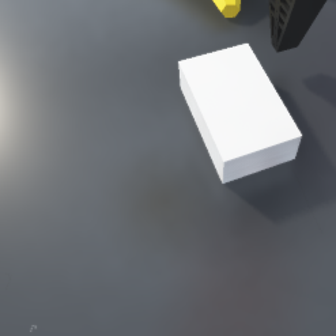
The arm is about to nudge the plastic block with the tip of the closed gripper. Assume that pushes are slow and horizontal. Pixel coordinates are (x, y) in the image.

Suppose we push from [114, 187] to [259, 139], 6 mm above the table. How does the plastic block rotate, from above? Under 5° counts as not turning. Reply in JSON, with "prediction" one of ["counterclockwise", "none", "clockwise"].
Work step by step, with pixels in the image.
In the image, it goes mostly right.
The center of mass is at [235, 109].
The push's line passes below the center of mass.
Pushing right, below the center of mass, turns it counterclockwise.
Answer: {"prediction": "counterclockwise"}
